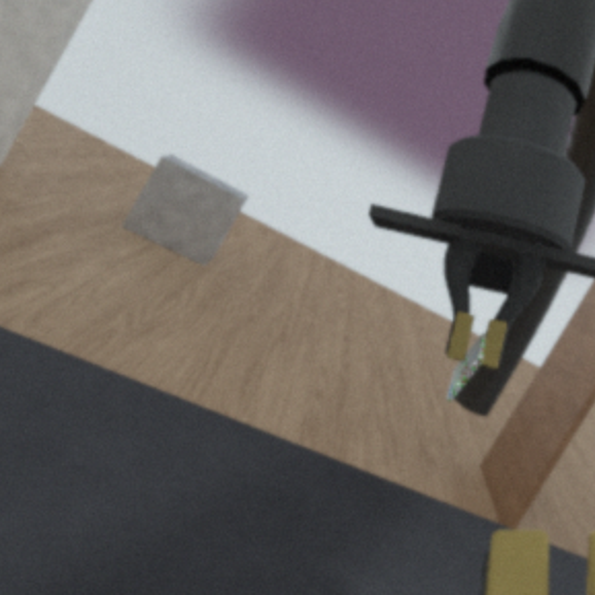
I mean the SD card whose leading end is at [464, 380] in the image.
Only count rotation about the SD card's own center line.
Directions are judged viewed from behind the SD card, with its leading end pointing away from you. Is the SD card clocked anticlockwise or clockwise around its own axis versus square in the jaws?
anticlockwise

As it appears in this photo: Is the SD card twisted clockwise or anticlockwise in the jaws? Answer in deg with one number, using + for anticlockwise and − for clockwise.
-23
